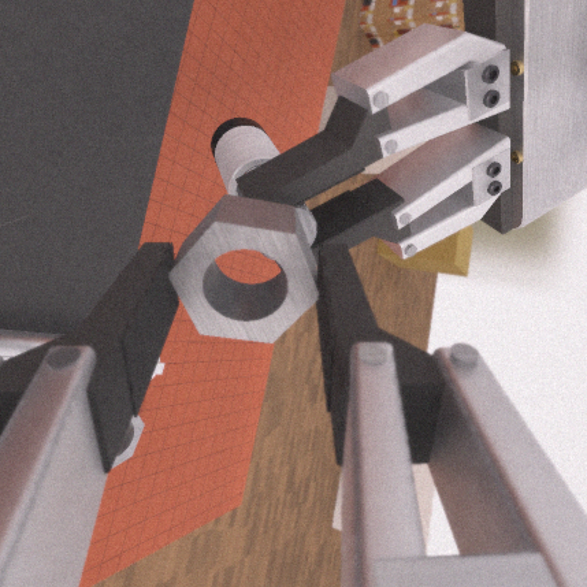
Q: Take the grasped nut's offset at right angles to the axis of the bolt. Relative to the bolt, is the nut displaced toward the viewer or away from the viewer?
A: Toward the viewer
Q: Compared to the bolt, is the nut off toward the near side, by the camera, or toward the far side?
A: Toward the near side, 6 mm.
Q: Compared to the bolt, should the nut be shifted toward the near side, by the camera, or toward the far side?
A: Toward the far side, 6 mm.
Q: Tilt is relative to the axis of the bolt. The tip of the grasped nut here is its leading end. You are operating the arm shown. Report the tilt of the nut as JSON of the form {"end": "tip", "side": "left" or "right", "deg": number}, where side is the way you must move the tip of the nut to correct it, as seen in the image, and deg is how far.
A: {"end": "tip", "side": "left", "deg": 13}
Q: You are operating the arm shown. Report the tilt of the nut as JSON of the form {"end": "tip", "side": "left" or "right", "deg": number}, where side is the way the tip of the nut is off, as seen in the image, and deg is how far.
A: {"end": "tip", "side": "right", "deg": 13}
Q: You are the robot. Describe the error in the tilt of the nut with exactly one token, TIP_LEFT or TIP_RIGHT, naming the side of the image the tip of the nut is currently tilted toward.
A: TIP_RIGHT
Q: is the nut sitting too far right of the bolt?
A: no
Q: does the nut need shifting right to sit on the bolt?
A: yes
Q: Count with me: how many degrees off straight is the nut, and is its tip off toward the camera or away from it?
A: 13 degrees, away from the camera.
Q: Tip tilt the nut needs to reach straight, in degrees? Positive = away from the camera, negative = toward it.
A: -13°
